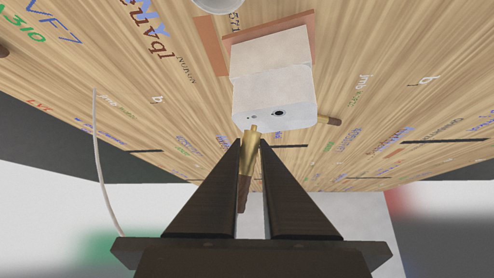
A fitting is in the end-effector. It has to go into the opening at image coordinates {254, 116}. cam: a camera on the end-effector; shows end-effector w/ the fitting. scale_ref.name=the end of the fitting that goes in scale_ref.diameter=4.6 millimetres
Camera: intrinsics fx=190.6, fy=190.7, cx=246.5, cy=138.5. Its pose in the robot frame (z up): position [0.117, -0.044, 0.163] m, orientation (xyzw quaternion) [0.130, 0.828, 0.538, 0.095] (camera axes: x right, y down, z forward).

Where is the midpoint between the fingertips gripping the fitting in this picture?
(250, 141)
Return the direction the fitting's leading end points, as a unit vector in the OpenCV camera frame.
[0.21, -0.97, 0.11]
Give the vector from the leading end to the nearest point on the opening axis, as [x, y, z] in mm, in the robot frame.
[2.5, 7.3, 0.0]
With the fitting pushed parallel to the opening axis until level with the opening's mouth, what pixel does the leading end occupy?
(254, 111)
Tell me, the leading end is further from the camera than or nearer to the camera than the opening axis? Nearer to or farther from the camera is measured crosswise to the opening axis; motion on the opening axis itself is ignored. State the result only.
Nearer
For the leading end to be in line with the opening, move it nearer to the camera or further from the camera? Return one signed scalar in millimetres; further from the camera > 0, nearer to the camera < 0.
+8
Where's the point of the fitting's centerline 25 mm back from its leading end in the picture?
(247, 157)
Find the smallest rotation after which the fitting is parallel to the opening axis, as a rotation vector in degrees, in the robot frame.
[12, -16, 0]
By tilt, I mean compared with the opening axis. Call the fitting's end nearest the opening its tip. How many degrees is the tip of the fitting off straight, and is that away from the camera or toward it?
17°, toward the camera
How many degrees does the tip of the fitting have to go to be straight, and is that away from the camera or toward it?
17°, away from the camera
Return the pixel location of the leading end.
(254, 125)
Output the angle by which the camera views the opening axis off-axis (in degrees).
60
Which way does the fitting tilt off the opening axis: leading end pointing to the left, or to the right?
Right
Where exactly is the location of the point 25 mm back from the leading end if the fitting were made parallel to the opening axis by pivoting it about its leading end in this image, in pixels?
(254, 156)
